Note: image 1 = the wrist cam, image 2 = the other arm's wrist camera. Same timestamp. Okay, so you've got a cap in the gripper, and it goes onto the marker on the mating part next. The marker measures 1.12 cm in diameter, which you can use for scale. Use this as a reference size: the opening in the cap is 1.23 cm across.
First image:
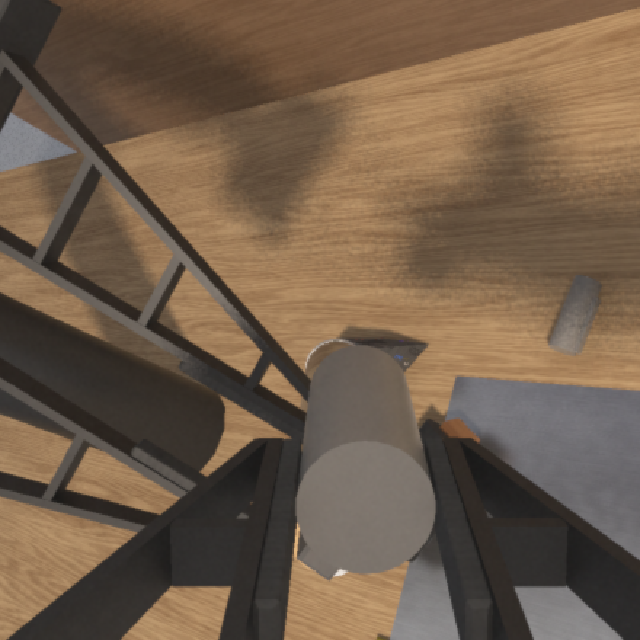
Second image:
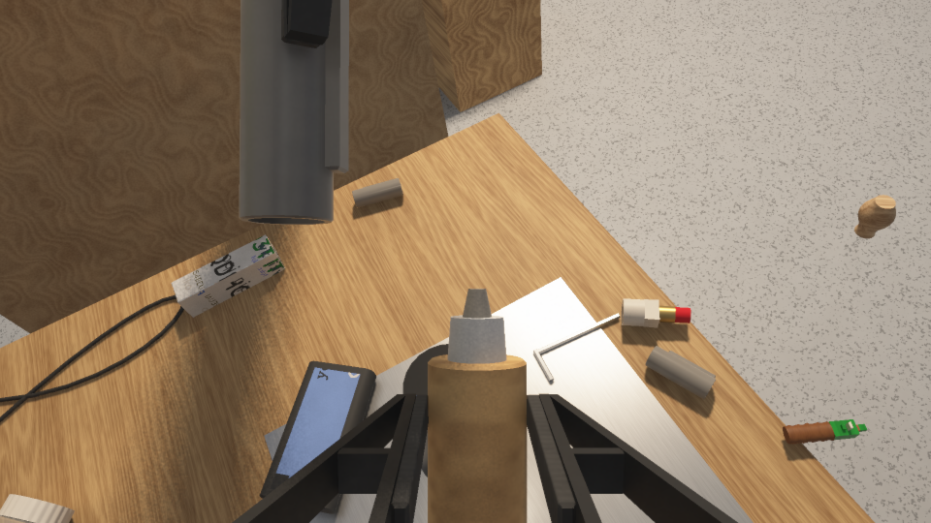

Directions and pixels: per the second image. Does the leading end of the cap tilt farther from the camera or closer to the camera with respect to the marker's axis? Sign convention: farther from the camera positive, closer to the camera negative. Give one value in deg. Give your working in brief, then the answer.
If it were straight, the cap would be seen about 95° from end-on
It's seen about 95° from end-on
Its rear end leans 95 - 95 = 0°
Final answer: 0
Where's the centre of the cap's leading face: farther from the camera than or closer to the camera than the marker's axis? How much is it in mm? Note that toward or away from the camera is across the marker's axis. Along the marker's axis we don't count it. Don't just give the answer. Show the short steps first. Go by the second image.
The second image: leading end at (287,221), marker at (477,288)
The first image: leading end at (358,392), marker at (331,564)
Let g be the gap along the axis, d the offset away from the second image's camera, and s the offset to the right in the second image
s ≈ -33.4 mm
In the second image it looks 11.3 mm out along the axis: 1.0 g + 0.03 d = 11.3
In the first image it looks 3.5 mm across the axis (right is positive): 0.94 d - 0.35 s = 3.5
Solving: g = 11.6 mm, d = -8.7 mm
Final answer: closer, 8.7 mm
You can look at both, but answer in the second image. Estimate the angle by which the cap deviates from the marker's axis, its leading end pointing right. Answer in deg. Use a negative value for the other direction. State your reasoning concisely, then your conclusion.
Leading end at (287,221)
20 mm back along its center line: (287,102)
If it were straight, that would be at (287,102)
The difference has a component of 0.0 px right
At about 6.14 px/mm, that's 0.0 / 6.14 = 0.0 mm
Its rear end leans asin(0.0 / 20) = 0° that way
Final answer: 0
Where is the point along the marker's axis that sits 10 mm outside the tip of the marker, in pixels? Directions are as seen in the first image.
(330,595)
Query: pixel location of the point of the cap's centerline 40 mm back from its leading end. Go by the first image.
(365,504)
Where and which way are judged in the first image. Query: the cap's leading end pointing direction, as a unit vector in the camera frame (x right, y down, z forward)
[0.01, -0.14, 0.99]
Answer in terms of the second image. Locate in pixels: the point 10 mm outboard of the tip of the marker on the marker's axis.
(477,235)
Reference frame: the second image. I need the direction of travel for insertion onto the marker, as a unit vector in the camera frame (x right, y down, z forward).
[0.00, 1.00, -0.02]
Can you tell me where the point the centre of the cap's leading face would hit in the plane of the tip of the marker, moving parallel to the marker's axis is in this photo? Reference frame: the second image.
(286,290)
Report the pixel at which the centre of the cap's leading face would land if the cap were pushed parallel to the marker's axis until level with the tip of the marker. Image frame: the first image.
(357,371)
